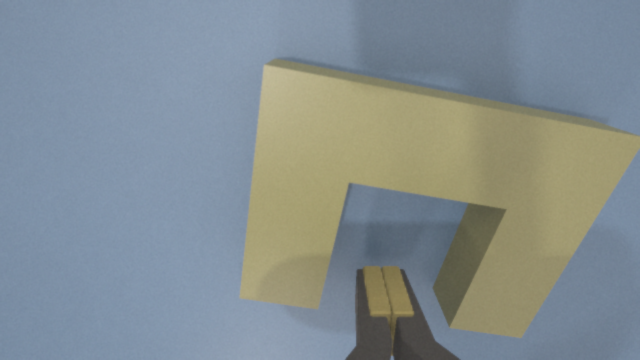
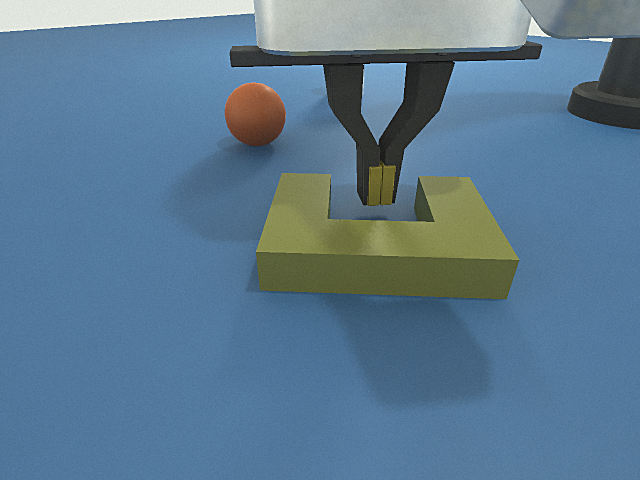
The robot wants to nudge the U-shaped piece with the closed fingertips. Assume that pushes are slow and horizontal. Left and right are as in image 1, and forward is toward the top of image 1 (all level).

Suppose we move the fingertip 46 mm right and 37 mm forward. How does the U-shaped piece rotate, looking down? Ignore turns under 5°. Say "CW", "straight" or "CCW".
CCW
